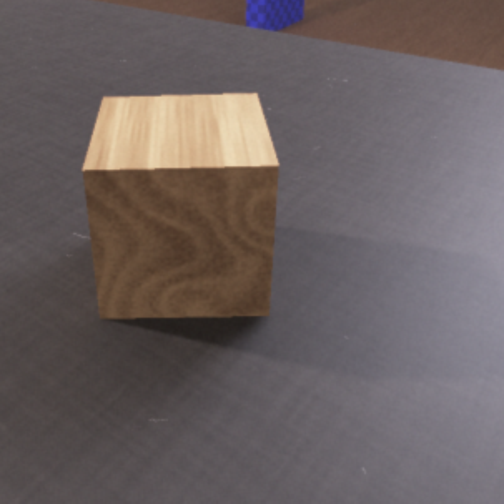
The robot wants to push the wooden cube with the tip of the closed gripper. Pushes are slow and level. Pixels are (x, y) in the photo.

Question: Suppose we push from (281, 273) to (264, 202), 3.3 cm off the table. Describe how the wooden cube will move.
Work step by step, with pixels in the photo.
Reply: In the photo, it goes mostly up.
The center of mass is at (181, 200). Projected to the push's height, it's at (181, 174).
The push's line passes right of the center of mass.
Pushing up, right of the center of mass, turns it counterclockwise.
Answer: It slides, and turns counterclockwise by about 20° (seen from above).
